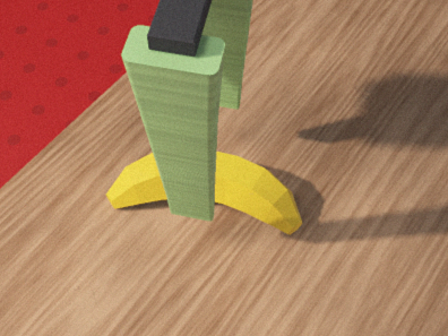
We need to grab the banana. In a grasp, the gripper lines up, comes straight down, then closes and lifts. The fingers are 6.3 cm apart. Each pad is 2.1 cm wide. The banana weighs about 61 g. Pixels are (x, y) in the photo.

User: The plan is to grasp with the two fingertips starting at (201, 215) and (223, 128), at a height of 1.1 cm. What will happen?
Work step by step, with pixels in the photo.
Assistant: Way in: clear.
The fingers overlap it by 1.8 cm from their tips.
Width at the pads: 3.3 cm
Once gripped, the pads press on it head-on.
Weight: about 61 g
Center of mass: (206, 182), 0.5 cm horizontally from the middle of where it's gripped
The pads can hold that.
Answer: It's held firmly, and lifts cleanly.
